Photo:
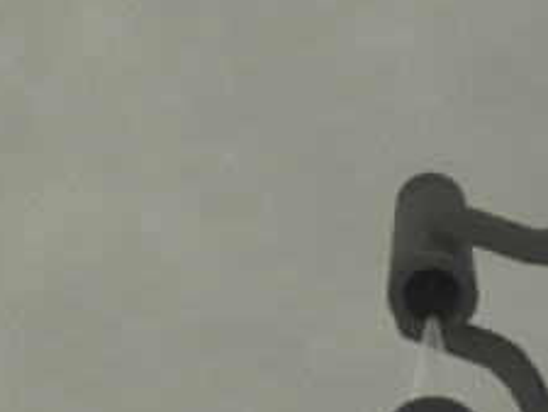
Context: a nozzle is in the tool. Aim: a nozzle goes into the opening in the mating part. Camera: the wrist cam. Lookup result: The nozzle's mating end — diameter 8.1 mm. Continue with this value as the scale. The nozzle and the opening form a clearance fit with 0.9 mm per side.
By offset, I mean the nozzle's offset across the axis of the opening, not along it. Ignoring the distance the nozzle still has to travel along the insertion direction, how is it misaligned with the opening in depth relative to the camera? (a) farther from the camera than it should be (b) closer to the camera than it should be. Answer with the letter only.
a
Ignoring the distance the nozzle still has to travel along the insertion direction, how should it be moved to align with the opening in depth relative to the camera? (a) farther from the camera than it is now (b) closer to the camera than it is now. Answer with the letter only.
b
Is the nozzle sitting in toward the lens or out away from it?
out
